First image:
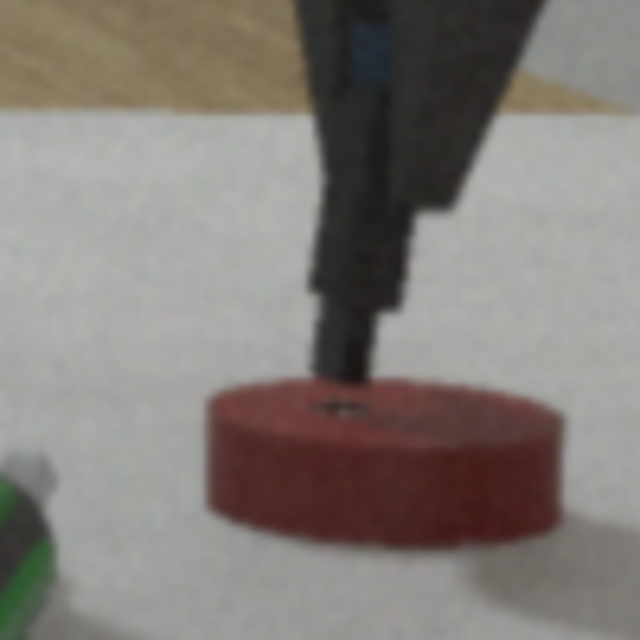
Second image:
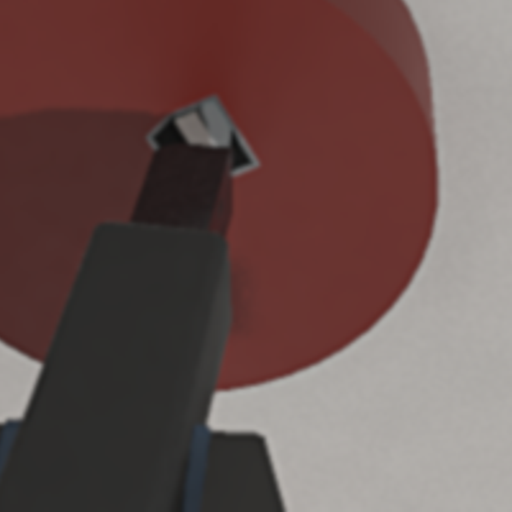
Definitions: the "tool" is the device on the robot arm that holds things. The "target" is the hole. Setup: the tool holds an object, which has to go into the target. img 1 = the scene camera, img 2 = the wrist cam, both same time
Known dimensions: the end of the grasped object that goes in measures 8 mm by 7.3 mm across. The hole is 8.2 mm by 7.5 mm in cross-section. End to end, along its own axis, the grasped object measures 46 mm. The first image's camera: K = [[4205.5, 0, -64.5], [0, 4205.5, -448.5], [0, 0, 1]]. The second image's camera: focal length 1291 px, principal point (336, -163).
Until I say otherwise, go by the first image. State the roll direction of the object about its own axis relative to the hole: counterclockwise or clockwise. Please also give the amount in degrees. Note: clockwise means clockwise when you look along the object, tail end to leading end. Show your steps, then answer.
Across its leading end, its midline runs from (319, 379) to (364, 380)
Matched to the hole, that would run from (328, 382) to (355, 377)
So it's rolled about 28° clockwise
Answer: clockwise, 28 deg
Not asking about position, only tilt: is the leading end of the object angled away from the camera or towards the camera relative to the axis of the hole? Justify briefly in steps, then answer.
If it were straight, the object would be seen about 80° from end-on
It's seen about 78° from end-on
Its tail end leans 80 - 78 = 2° towards the camera, so its leading end points away from the camera
Answer: away
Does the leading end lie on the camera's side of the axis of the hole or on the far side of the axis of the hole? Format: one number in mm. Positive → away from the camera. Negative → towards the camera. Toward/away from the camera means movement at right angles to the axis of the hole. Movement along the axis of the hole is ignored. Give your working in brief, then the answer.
The first image: leading end at (341, 380), hole at (341, 407)
The second image: leading end at (194, 173), hole at (199, 145)
Let g be the gap along the axis, d the offset away from the first image's camera, and s the offset to the right in the first image
s ≈ 0.0 mm
In the first image it looks 4.2 mm out along the axis: 0.98 g + 0.19 d = 4.2
In the second image it looks 0.0 mm across the axis (right is positive): 0.92 d - 0.38 s = 0.0
Solving: g = 4.3 mm, d = 0.0 mm
Answer: 0.0
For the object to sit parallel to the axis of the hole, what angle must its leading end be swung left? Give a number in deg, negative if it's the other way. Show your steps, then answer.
Leading end at (341, 380)
30 mm back along its center line: (371, 186)
If it were straight, that would be at (347, 183)
The difference has a component of 24.5 px right
At about 6.6 px/mm, that's 24.5 / 6.6 = 3.7 mm
Its tail end leans asin(3.7 / 30) = 7° that way, so its leading end points left
Answer: -7
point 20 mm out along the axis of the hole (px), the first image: (344, 276)
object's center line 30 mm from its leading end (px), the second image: (108, 460)
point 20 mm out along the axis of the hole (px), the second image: (171, 296)
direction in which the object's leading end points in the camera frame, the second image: [0.12, -0.48, 0.87]
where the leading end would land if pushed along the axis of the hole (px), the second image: (199, 145)
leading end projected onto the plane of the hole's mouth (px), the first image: (341, 407)
